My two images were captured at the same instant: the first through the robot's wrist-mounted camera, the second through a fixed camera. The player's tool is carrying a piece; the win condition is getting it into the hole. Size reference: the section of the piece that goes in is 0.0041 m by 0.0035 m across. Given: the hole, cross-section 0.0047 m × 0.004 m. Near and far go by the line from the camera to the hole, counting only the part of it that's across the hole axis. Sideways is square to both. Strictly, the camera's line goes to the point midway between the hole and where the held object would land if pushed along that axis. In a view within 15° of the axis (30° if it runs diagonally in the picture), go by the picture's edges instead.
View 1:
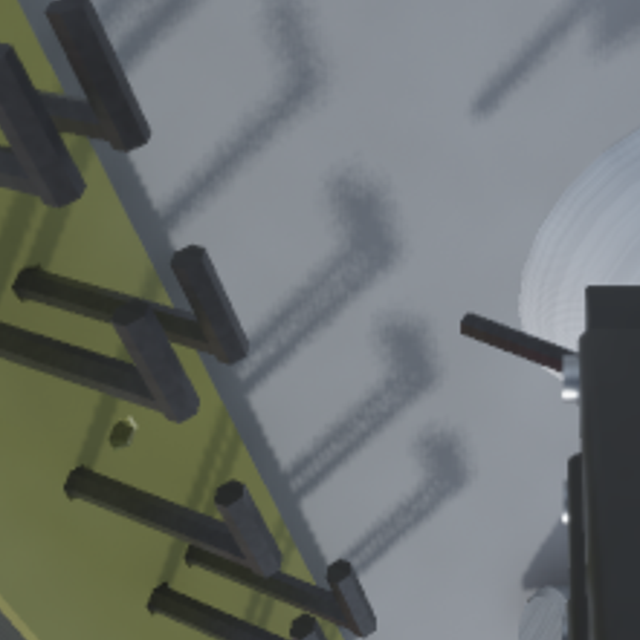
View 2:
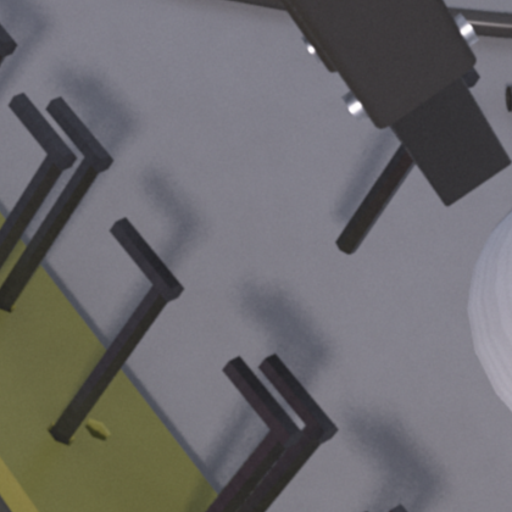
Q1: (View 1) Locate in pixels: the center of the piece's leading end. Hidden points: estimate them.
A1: (465, 322)

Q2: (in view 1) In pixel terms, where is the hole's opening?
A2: (123, 433)

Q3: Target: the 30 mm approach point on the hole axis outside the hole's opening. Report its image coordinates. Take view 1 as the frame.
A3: (280, 490)

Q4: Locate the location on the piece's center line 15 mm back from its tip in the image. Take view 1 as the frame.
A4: (546, 353)

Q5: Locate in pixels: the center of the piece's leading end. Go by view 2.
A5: (344, 248)

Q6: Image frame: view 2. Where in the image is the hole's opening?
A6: (97, 429)

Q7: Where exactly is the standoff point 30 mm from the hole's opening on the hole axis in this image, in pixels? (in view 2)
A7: (190, 302)

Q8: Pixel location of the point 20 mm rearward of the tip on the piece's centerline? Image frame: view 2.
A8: (403, 161)

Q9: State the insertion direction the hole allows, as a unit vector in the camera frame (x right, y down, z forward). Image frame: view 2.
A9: [-0.51, 0.72, 0.48]

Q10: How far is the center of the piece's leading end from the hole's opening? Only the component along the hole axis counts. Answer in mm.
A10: 40.6 mm

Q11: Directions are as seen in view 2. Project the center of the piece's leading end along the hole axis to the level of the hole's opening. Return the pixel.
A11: (220, 409)

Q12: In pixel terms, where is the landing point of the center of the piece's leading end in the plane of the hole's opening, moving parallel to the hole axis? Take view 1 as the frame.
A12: (262, 272)

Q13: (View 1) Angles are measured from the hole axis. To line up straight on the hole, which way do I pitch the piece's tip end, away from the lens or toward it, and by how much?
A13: Toward the lens, 4°

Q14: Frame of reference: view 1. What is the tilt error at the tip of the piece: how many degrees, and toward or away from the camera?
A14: 4° away from the camera

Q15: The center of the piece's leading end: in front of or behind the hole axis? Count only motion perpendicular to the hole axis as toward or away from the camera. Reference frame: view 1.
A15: Behind

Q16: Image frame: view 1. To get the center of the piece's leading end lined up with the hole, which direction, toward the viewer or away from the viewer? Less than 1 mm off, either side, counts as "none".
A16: Toward

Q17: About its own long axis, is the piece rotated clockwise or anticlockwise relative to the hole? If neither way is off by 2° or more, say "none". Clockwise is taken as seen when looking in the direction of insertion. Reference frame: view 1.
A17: Clockwise

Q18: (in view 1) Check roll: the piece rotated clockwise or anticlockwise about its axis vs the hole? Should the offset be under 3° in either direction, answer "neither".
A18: Clockwise

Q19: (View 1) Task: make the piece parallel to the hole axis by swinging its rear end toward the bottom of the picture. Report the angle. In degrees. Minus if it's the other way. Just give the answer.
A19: -6

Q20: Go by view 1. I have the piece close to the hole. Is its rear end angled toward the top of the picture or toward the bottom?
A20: Bottom

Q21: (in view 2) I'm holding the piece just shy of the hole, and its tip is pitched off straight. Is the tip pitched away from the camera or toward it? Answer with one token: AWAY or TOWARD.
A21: AWAY

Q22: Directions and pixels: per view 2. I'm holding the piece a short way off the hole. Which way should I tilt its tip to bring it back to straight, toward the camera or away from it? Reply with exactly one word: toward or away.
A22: toward
